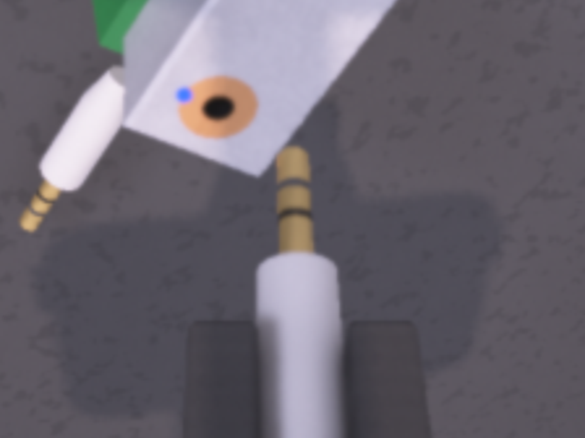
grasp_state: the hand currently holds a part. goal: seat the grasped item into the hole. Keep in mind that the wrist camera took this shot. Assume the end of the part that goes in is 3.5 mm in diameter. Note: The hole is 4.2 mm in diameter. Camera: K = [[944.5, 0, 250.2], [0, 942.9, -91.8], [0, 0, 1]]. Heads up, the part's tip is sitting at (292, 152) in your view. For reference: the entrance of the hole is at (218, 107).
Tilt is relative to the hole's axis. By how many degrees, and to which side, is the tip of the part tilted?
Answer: 8° to the right

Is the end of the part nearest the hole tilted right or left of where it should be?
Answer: right

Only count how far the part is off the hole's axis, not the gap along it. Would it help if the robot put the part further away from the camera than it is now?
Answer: Yes

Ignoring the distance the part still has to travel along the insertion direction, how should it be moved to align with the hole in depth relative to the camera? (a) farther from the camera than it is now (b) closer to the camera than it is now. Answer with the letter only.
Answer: a

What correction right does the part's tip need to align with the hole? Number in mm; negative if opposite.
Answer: -8

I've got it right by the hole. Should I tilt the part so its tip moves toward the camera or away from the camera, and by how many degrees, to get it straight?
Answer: Tip away from the camera, 14°

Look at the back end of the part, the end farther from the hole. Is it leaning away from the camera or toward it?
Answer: Away

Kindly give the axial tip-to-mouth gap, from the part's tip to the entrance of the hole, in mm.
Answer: 12 mm

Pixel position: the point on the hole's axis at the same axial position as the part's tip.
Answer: (226, 174)

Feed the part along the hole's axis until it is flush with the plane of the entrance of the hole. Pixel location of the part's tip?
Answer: (278, 87)
